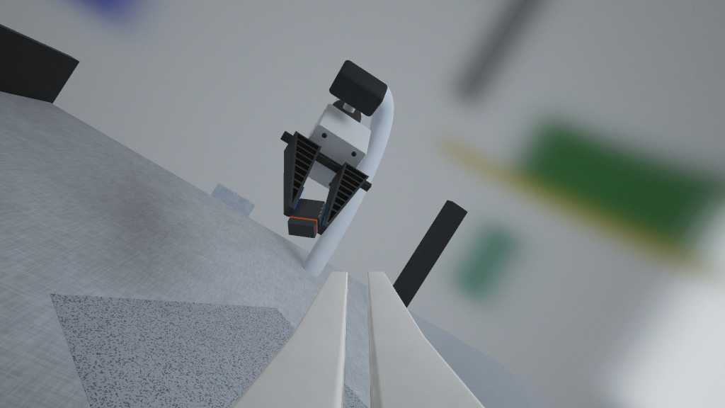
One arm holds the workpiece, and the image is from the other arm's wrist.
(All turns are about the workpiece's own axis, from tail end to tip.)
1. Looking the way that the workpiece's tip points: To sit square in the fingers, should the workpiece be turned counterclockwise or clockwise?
Counterclockwise

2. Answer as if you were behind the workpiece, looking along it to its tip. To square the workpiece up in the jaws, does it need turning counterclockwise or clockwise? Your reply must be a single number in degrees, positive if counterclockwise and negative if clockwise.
+30
